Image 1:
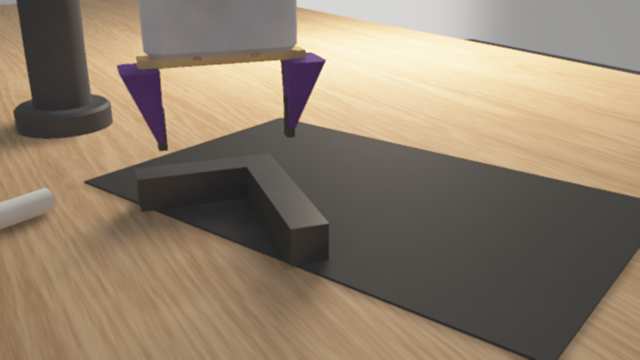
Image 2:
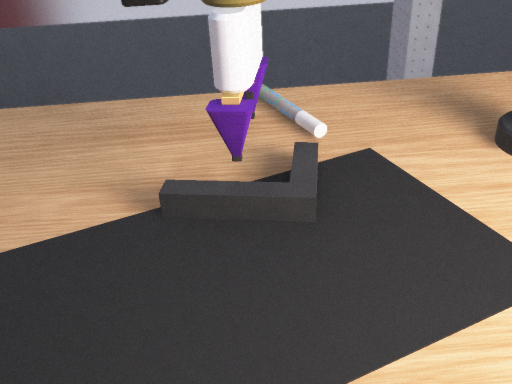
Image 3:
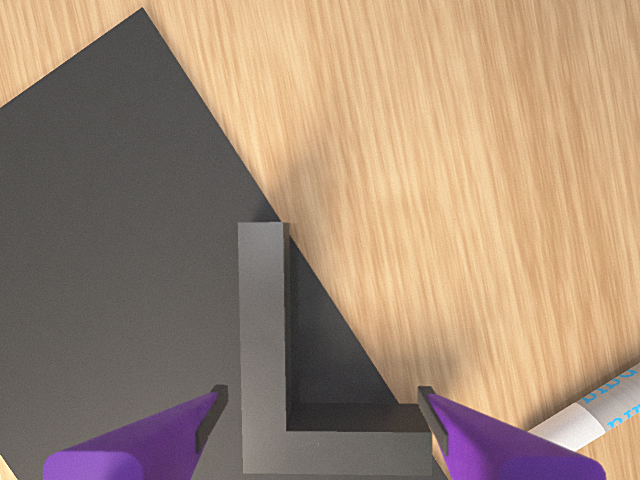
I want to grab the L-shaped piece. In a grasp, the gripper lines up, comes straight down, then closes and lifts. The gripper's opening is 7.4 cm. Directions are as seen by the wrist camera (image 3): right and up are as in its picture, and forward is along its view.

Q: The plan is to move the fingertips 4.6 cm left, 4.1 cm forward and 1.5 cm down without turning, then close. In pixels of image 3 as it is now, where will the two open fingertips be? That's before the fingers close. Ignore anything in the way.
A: (168, 380) and (305, 380)

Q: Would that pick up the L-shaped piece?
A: Yes

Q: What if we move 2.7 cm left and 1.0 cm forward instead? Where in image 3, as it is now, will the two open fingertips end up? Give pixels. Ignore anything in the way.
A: (173, 380) and (344, 381)

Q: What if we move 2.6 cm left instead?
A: (162, 393) and (349, 394)

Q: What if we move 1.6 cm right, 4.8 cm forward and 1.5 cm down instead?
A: (283, 373) and (415, 374)
